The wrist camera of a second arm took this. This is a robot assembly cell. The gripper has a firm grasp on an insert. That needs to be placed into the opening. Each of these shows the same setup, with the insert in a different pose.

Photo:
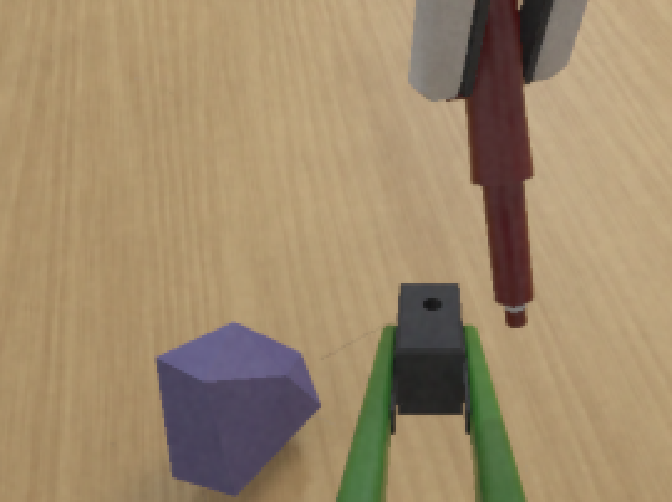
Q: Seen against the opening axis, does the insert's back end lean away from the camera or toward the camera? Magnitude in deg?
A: away, 14°
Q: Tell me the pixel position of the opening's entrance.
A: (432, 304)
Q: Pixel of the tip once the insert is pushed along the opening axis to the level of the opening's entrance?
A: (512, 368)
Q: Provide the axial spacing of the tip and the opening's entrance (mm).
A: 10.5 mm

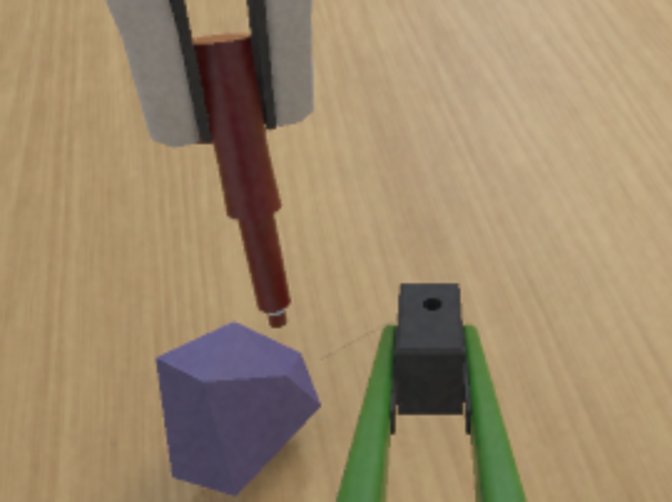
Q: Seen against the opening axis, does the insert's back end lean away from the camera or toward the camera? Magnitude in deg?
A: away, 5°
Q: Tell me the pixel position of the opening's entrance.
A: (432, 304)
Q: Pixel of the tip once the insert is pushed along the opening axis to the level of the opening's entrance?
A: (278, 324)
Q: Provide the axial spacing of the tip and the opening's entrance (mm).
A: 0.3 mm

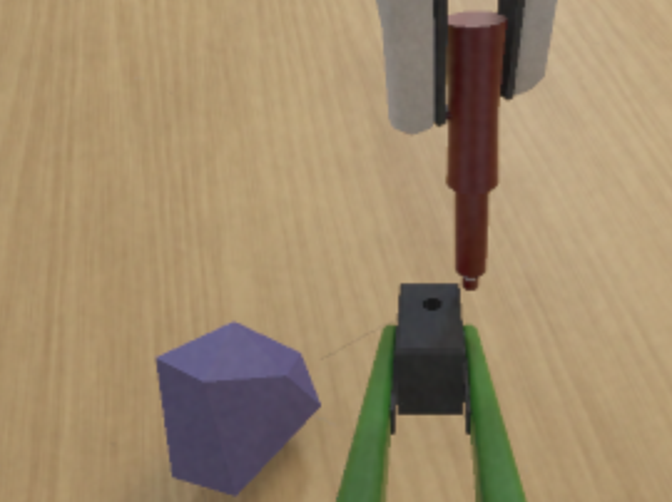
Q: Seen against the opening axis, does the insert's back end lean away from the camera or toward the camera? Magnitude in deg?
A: toward, 2°
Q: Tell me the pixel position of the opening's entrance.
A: (432, 304)
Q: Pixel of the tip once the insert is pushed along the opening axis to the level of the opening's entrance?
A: (470, 291)
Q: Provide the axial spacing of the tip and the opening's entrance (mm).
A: 1.5 mm

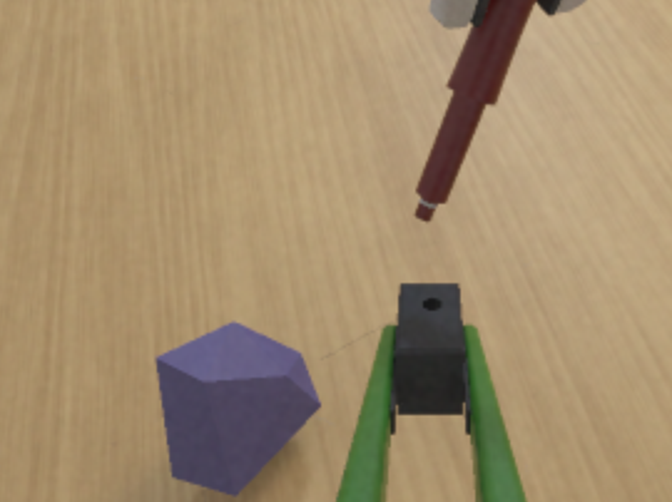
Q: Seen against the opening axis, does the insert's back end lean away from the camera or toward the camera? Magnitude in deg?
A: away, 11°
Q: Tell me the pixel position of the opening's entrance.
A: (432, 304)
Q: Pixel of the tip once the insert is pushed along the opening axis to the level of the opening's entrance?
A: (423, 288)
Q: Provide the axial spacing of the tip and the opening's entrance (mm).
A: 17.4 mm

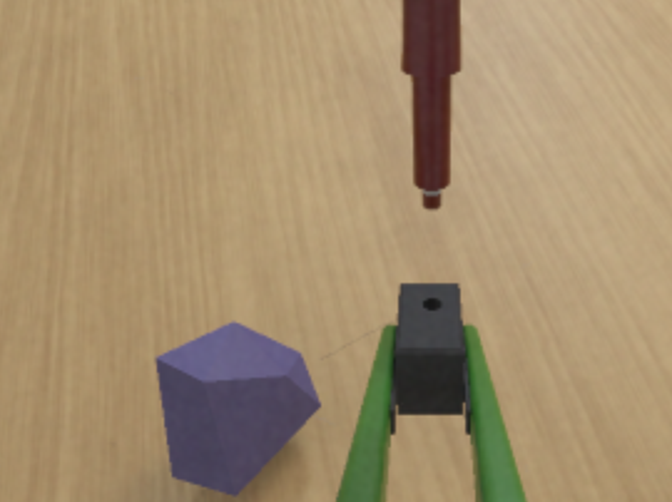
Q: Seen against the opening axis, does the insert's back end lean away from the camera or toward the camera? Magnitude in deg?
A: 0°
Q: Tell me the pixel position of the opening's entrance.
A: (432, 304)
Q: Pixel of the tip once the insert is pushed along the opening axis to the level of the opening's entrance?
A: (432, 304)
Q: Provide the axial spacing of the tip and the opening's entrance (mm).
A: 23.0 mm

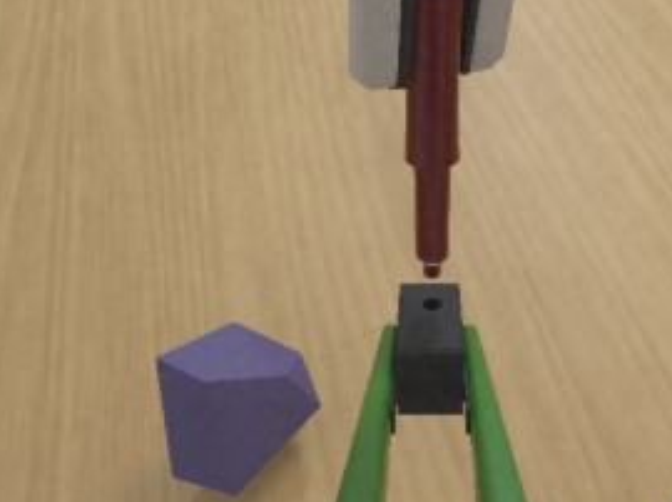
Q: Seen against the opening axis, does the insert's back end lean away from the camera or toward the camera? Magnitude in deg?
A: 0°
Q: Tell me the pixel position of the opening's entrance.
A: (432, 304)
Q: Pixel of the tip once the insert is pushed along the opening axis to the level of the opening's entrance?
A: (432, 303)
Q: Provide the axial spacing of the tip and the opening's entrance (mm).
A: 7.6 mm

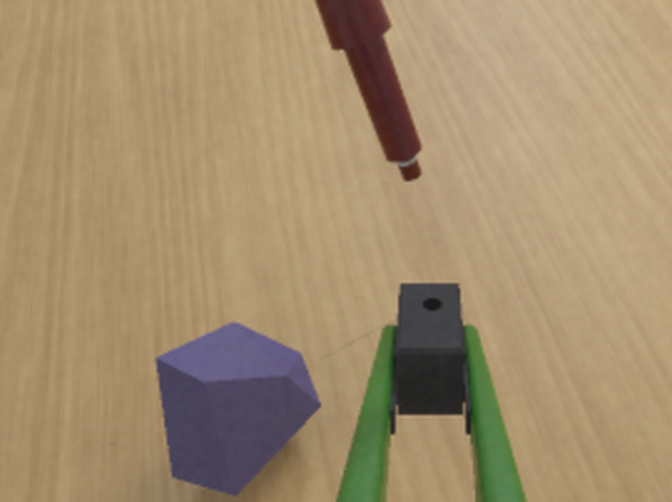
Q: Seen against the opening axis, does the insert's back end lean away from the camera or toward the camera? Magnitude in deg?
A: toward, 3°
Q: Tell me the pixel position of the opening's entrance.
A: (432, 304)
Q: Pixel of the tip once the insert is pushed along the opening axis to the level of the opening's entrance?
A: (415, 309)
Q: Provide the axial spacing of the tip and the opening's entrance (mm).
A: 30.0 mm

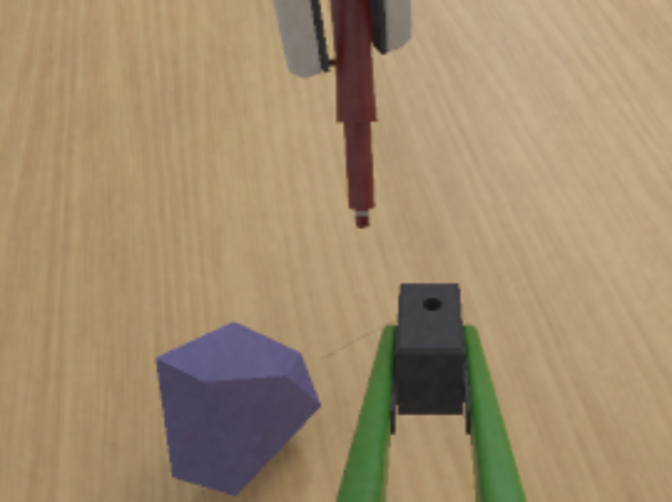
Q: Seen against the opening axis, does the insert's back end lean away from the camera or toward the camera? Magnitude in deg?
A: away, 20°
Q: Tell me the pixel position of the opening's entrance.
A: (432, 304)
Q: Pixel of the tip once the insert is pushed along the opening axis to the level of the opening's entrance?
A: (363, 235)
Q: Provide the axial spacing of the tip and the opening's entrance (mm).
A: 2.5 mm
